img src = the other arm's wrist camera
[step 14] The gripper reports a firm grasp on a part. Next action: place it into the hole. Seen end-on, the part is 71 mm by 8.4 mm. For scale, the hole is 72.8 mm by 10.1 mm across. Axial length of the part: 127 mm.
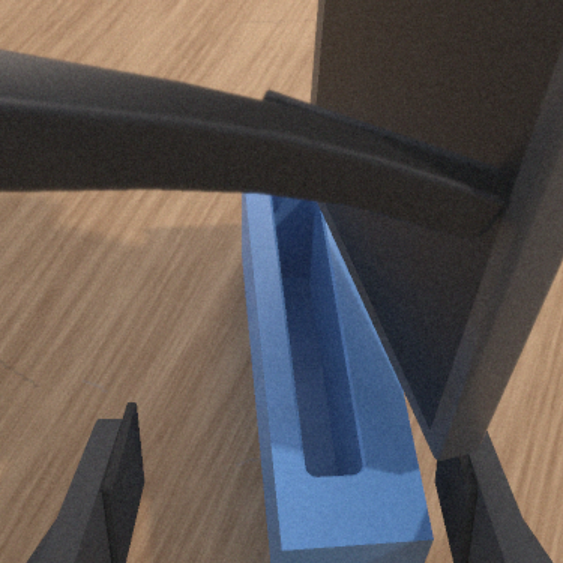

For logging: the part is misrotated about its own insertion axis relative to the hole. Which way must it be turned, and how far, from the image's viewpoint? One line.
clockwise 12 degrees

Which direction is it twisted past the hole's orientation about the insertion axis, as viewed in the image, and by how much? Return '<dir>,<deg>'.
counterclockwise,12

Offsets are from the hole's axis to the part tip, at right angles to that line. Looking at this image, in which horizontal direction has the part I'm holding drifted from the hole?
To the right.

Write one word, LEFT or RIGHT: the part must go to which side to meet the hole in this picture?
LEFT

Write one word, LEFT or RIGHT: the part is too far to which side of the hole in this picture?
RIGHT

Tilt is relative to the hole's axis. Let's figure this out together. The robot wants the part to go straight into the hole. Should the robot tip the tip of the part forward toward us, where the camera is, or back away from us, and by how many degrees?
Forward toward us, 2 degrees.

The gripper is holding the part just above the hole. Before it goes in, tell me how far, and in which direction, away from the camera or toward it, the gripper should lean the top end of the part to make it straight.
2 degrees, away from the camera

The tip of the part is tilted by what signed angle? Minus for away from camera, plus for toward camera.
-2°

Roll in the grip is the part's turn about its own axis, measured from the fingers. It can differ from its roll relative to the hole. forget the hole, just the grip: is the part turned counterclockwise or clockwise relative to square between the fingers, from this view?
counterclockwise

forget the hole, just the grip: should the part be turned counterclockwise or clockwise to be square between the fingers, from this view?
clockwise

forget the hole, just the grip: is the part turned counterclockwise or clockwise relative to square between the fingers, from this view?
counterclockwise

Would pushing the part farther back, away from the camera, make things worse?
No

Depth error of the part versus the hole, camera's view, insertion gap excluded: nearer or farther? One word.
nearer

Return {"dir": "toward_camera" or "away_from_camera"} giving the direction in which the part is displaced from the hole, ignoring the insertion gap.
{"dir": "toward_camera"}
